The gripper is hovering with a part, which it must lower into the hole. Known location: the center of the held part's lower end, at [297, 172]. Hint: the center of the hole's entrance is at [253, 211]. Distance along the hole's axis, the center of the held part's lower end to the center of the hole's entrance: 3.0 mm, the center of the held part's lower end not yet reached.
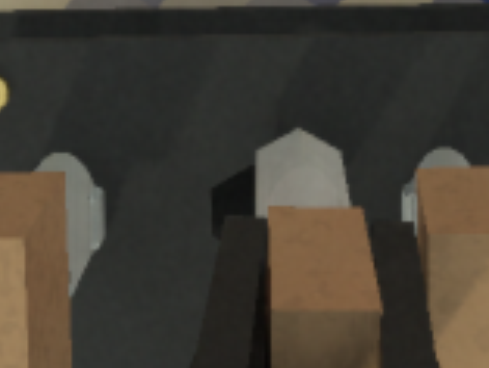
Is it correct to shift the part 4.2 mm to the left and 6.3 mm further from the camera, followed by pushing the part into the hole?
Not yet. Swing the part's tail end 5 degrees to the left and 4 degrees nearer to the camera, pivoting on its tip. Roll it 3 degrees anticlockwise, as seen from its tail end. Then make that move, and push it straight in.
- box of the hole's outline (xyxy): [210, 167, 295, 256]
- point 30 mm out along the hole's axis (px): [229, 342]
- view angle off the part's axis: 24 degrees
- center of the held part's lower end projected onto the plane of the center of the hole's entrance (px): [298, 162]
